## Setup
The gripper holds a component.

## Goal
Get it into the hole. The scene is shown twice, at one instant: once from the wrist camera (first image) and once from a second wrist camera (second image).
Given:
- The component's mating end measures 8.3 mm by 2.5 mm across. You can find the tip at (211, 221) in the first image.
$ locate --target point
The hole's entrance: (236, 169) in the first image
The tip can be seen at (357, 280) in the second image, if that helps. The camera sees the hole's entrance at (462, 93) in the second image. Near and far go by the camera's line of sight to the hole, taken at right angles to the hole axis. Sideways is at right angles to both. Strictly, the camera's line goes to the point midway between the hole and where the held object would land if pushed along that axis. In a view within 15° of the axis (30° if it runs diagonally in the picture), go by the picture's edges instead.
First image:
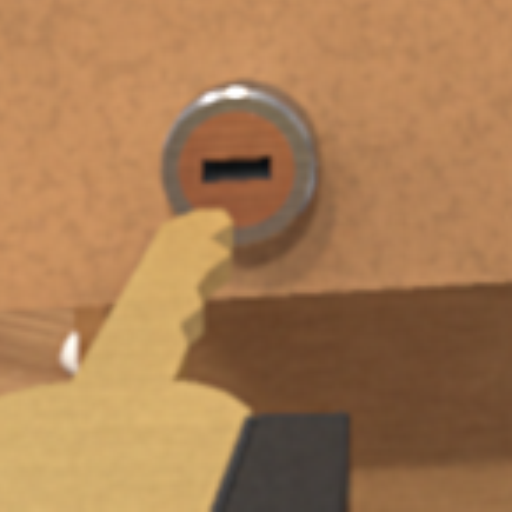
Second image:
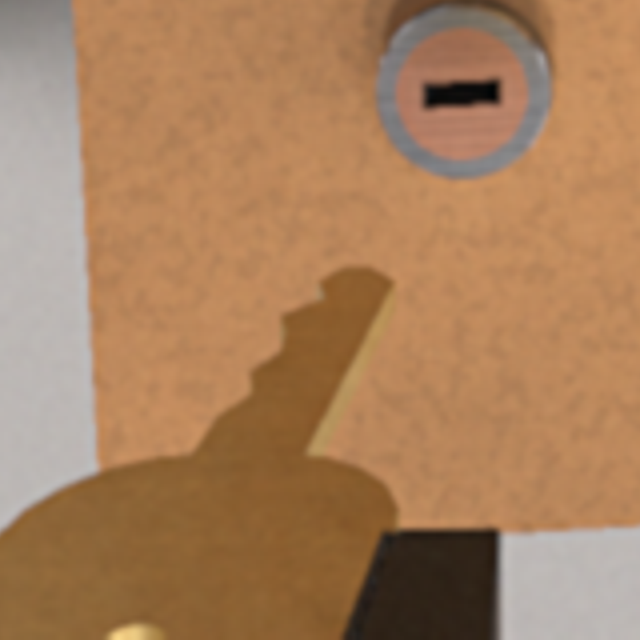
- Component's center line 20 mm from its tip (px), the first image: (159, 324)
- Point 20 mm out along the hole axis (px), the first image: (195, 246)
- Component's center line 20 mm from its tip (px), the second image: (293, 392)
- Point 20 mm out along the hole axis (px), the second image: (426, 160)
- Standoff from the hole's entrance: 30 mm
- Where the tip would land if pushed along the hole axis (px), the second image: (422, 160)
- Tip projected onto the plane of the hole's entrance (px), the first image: (271, 110)

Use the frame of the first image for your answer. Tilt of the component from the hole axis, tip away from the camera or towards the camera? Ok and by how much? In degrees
0 deg

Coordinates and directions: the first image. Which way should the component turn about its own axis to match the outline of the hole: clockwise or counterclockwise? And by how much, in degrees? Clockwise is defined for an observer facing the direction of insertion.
3 deg counterclockwise

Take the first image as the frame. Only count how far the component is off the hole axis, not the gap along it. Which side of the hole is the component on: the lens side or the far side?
the lens side

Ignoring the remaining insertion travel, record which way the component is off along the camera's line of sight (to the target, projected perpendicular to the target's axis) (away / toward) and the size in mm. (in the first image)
Toward, 8 mm

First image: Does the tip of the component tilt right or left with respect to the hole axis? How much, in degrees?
1 deg left

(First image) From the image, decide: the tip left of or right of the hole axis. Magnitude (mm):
0 mm
